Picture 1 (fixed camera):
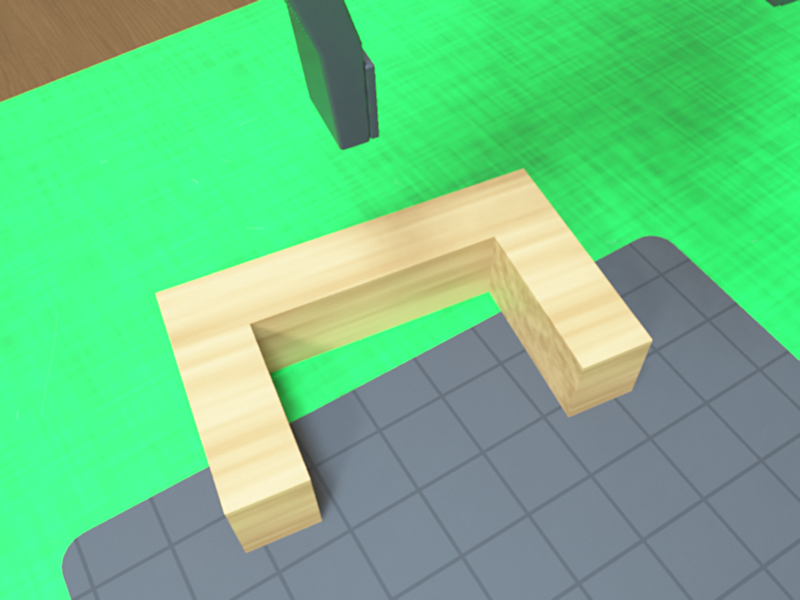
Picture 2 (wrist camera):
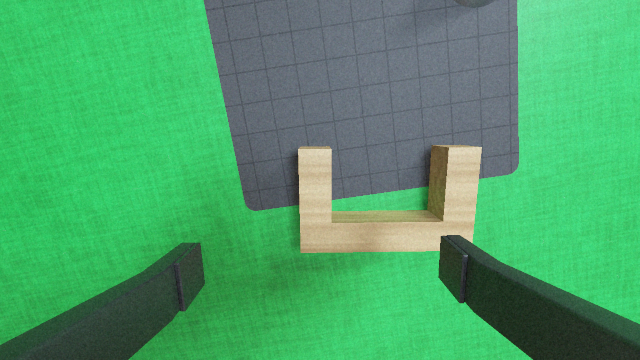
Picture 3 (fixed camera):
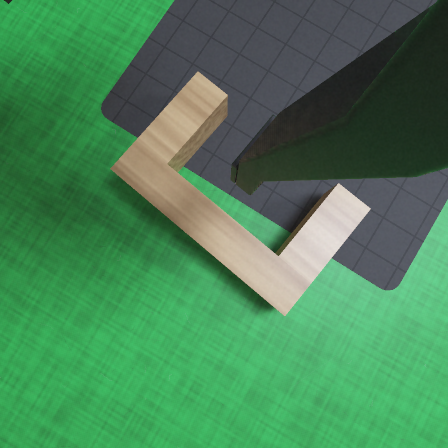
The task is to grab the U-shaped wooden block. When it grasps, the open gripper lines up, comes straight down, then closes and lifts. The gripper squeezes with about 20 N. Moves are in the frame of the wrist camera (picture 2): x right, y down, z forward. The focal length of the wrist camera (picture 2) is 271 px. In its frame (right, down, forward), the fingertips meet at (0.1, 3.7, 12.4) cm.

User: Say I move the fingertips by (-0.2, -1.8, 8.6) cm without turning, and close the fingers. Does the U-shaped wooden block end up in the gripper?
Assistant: Yes
